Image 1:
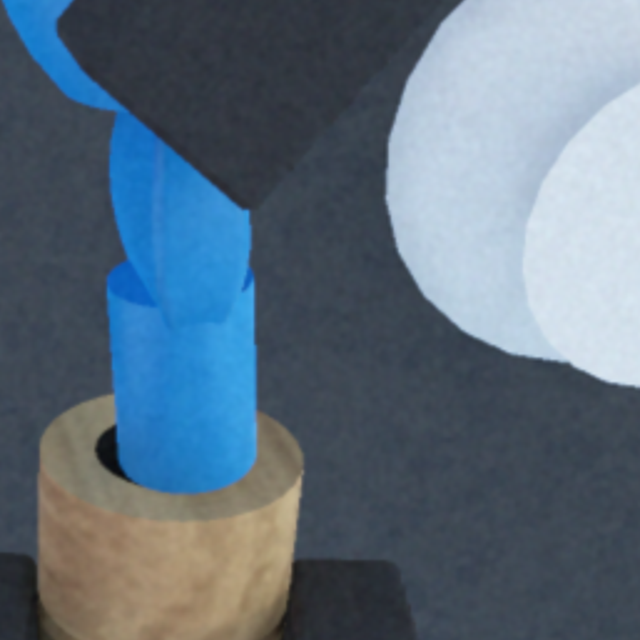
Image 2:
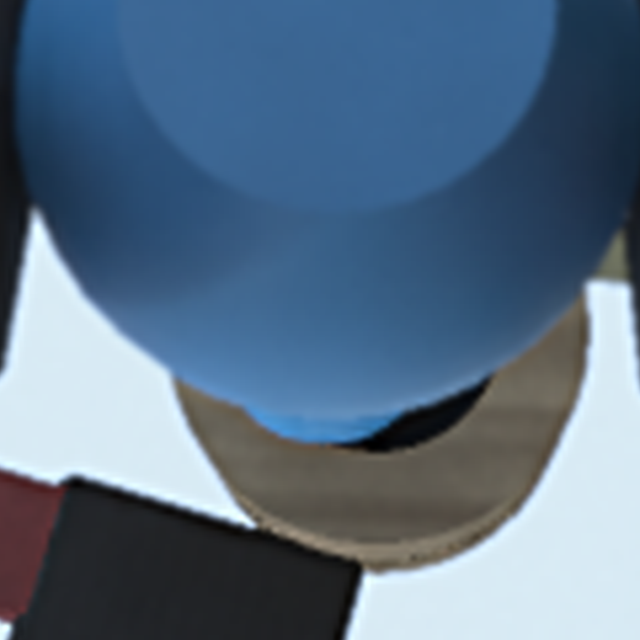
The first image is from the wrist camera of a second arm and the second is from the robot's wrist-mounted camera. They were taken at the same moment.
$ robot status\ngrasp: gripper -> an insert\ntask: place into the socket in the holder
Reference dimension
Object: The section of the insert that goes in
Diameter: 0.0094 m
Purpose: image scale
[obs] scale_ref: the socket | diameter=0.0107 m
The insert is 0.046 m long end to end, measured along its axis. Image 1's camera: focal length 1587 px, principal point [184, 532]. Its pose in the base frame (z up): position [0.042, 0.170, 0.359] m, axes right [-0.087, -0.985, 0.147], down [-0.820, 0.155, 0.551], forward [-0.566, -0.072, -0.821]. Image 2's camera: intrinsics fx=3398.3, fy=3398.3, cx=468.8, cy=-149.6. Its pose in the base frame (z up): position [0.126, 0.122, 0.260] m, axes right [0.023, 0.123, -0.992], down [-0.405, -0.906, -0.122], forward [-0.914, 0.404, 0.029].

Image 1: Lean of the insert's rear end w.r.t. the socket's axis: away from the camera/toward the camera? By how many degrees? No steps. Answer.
0°

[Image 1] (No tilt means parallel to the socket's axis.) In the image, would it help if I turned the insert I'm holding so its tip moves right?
No

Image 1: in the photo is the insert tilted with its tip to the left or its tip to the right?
right

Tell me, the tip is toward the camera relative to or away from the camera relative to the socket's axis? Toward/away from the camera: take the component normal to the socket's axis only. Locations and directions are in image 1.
Toward

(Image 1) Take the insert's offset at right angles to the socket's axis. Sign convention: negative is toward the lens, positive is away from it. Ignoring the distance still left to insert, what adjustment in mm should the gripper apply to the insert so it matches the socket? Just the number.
2
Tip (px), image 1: [187, 460]
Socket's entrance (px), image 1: [171, 451]
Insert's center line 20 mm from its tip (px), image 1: [175, 176]
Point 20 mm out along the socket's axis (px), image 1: [189, 172]
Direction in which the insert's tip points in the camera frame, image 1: [0.04, 0.84, 0.54]
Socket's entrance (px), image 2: [378, 326]
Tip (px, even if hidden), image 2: [325, 336]
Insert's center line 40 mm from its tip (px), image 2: [334, 60]
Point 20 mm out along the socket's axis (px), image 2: [374, 257]
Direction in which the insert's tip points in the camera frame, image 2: [-0.05, 0.35, 0.94]
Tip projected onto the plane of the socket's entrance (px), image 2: [325, 337]
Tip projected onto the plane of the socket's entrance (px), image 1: [187, 466]

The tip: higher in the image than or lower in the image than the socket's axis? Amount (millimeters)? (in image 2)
0 mm
